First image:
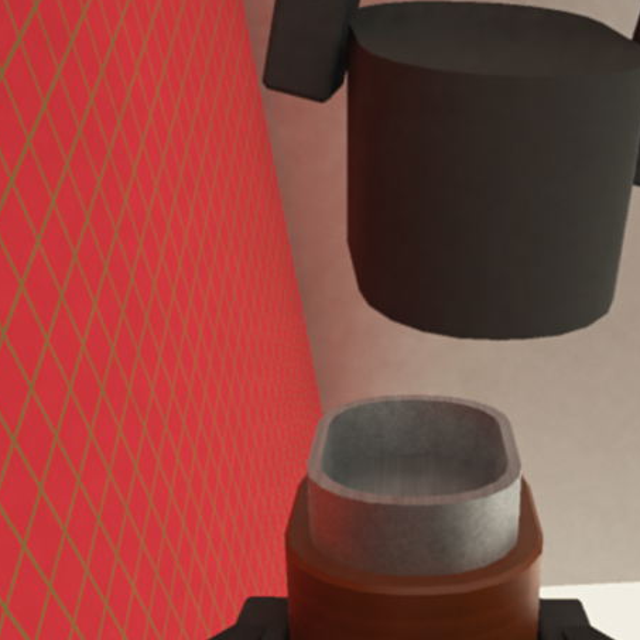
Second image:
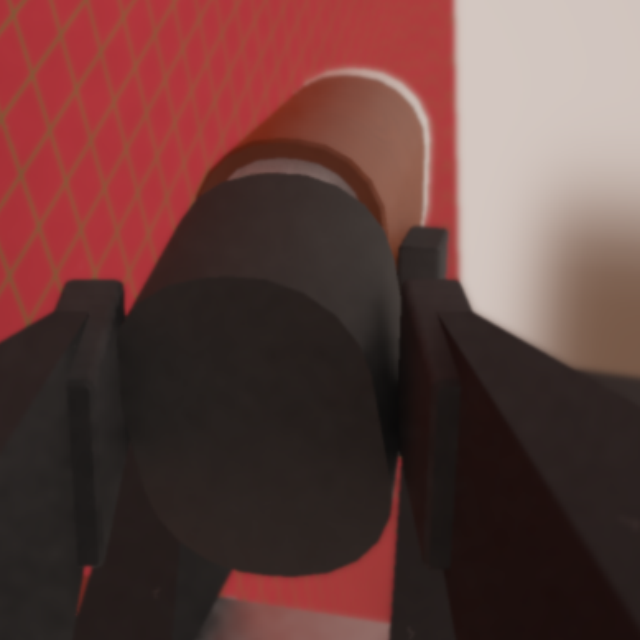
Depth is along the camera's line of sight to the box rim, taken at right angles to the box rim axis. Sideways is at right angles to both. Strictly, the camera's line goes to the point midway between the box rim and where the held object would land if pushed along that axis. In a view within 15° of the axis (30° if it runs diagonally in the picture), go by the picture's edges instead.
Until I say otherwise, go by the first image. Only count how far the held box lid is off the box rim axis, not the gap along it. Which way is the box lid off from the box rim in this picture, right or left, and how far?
Right, 6.3 mm

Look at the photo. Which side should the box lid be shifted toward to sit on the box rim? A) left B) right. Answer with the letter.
A

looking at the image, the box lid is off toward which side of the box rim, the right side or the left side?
the right side

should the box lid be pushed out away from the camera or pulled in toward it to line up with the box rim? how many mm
pulled in toward the camera, 5.0 mm

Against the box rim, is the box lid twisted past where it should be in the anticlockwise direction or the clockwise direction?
anticlockwise

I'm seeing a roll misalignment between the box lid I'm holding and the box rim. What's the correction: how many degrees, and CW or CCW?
9° CW

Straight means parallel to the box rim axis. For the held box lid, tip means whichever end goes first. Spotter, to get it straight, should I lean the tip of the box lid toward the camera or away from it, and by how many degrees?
Toward the camera, 11°

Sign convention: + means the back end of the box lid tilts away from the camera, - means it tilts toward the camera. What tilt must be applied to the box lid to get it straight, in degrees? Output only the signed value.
+11

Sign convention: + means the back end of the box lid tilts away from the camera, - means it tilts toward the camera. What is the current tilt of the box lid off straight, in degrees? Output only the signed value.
-11

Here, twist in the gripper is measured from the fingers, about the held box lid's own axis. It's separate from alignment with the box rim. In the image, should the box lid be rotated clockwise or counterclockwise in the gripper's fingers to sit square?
clockwise

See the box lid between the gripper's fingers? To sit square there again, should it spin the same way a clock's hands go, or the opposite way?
It should spin the same way as a clock's hands, by 11°.

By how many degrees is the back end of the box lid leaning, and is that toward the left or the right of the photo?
2°, toward the right.

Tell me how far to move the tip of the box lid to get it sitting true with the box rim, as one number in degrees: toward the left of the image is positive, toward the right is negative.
-2°

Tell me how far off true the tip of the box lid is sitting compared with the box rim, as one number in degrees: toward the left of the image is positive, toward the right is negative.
2°
